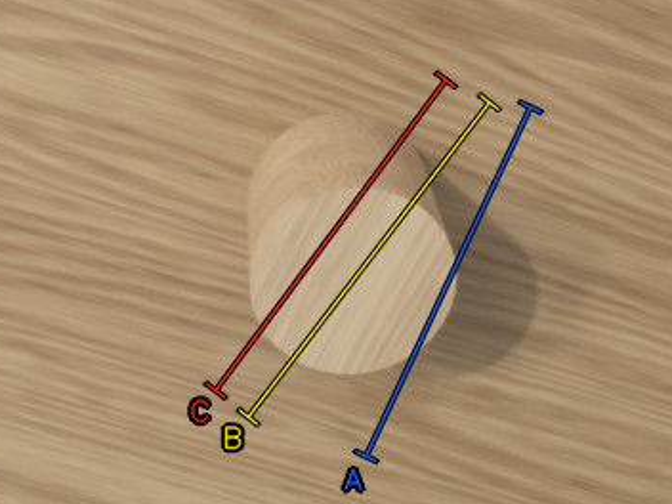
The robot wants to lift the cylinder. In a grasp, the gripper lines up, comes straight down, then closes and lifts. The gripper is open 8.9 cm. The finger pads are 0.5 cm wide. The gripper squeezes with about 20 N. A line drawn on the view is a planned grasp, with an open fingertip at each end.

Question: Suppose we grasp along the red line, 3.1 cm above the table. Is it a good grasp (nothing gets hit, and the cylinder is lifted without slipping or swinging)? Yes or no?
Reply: Yes
